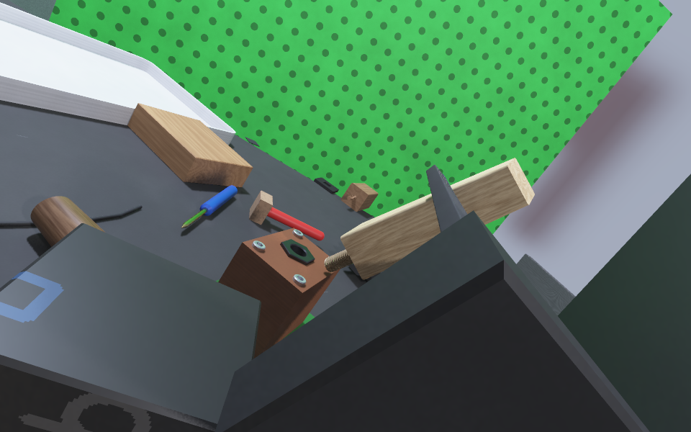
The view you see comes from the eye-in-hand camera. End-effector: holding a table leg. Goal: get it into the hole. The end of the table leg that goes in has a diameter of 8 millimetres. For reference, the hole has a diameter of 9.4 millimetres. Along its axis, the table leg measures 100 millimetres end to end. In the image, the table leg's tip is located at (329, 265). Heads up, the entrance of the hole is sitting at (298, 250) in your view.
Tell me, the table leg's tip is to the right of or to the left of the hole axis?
Right
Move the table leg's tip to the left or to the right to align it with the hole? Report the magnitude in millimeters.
Left, 17.1 mm
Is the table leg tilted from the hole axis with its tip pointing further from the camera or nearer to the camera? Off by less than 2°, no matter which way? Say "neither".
Further
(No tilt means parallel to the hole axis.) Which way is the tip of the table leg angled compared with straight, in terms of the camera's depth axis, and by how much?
Away from the camera, 25°
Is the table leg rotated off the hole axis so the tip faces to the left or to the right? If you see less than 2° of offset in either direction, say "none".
Left
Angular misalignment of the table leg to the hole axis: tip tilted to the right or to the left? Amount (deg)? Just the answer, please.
Left, 22°
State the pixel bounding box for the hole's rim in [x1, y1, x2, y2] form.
[290, 244, 306, 256]
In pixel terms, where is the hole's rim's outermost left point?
(291, 244)
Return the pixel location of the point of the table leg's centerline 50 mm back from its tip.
(408, 230)
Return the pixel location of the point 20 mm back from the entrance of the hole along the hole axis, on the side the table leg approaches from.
(319, 218)
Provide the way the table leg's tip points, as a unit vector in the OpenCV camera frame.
[-0.70, 0.38, 0.60]
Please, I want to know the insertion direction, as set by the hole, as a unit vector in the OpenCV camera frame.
[-0.54, 0.80, 0.26]
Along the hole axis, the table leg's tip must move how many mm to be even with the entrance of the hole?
2.1 mm
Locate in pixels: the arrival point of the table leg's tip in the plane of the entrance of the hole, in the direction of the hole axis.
(327, 268)
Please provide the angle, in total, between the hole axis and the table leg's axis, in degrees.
33°
